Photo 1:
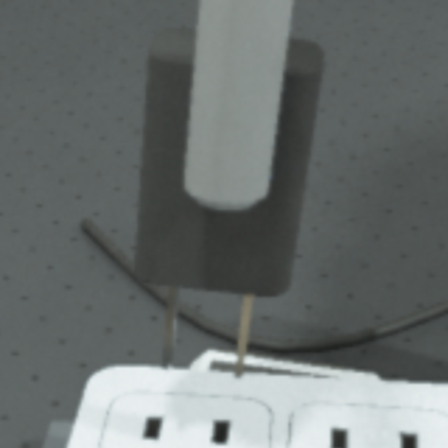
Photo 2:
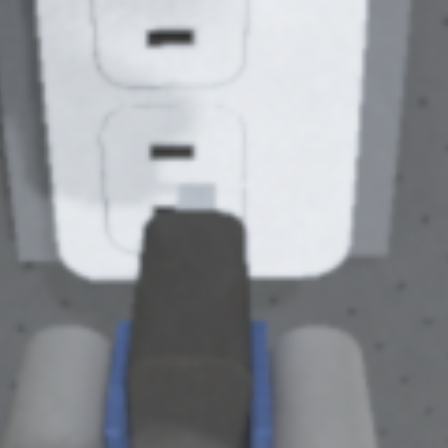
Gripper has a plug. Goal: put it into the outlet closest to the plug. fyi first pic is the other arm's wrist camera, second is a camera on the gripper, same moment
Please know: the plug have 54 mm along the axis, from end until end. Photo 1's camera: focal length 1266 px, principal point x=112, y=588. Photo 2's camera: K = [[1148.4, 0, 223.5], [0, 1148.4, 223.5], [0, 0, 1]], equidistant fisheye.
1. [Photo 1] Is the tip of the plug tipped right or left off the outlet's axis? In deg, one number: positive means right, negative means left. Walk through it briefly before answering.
Tip at x=203, y=366
20 mm back along its center line: x=214, y=260
If it were straight, that would be at x=206, y=261
The difference has a component of 8.3 px right
At about 6.05 px/mm, that's 8.3 / 6.05 = 1.4 mm
Its tail end leans asin(1.4 / 20) = 4° that way, so its tip points left
So: -4
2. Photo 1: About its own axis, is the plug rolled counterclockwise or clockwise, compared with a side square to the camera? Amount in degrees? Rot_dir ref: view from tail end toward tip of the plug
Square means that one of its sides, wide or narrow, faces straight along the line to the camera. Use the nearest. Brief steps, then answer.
Across its tip, its midline runs from x=163, y=362 to x=243, y=371
Square to the camera, that would run from x=162, y=362 to x=243, y=370
So it's rolled about 2° clockwise
So: 2° clockwise
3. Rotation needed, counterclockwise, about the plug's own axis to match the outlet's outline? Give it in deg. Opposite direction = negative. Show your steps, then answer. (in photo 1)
Across its tip, its midline runs from x=163, y=362 to x=243, y=371
Matched to the outlet, that would run from x=163, y=362 to x=243, y=371
So it's rolled about 0°
So: 0
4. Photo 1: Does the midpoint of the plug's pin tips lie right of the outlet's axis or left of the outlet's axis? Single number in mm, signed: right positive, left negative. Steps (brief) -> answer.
Tip at x=203, y=366, outlet at x=186, y=430
Gap along the axis ≈ 16.2 mm
Pushed straight in, it lands at x=200, y=443
Its miss has a component of 14.4 px right
Scale that way ≈ 5.39 px/mm
Offset = 14.4 / 5.39 = 2.7 mm
So: 2.7
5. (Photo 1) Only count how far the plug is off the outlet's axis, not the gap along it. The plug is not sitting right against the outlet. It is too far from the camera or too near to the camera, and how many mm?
Too near to the camera, by 4.3 mm.
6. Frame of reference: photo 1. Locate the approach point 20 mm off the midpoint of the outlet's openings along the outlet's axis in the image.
x=188, y=335
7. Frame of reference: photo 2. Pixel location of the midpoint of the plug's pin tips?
x=197, y=220
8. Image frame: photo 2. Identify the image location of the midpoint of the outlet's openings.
x=173, y=182
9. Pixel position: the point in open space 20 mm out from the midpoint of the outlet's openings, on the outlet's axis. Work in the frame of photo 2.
x=173, y=249
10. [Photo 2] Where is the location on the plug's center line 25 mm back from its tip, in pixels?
x=194, y=308
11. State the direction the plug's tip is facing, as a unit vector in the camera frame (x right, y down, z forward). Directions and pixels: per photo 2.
[0.00, -0.51, 0.86]
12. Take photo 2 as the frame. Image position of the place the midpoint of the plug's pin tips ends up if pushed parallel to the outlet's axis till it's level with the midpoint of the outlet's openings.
x=196, y=167
